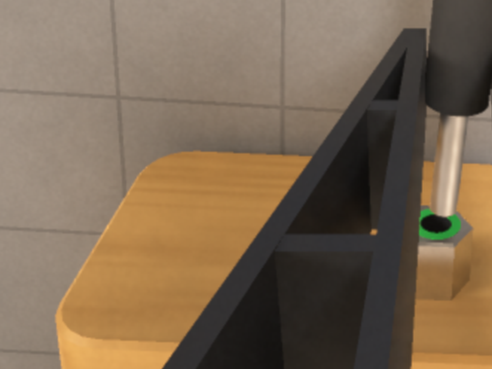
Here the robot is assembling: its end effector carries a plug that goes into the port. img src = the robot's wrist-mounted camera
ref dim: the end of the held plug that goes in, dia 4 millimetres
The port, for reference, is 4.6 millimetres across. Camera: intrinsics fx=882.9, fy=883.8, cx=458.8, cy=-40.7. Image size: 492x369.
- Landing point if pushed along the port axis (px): [442, 225]
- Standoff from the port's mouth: 2.4 mm
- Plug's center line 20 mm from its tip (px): [457, 86]
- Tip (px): [442, 211]
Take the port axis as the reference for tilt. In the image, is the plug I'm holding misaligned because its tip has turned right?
No
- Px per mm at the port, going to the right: 6.9
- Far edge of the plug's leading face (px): [443, 205]
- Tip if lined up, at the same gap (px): [436, 209]
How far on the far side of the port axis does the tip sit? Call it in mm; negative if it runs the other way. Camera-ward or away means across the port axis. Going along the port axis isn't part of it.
-0.4
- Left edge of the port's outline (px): [420, 222]
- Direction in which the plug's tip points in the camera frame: [-0.11, 0.94, 0.33]
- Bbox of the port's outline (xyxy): [420, 214, 451, 233]
